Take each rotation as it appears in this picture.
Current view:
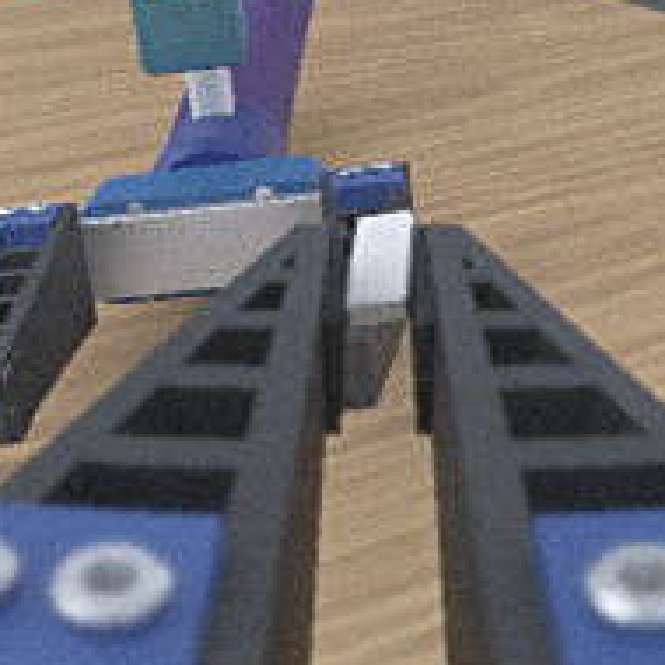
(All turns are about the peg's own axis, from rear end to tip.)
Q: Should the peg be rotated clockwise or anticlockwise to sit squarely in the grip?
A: Clockwise
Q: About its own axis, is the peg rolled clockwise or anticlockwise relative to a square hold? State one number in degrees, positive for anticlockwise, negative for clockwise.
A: +11.1
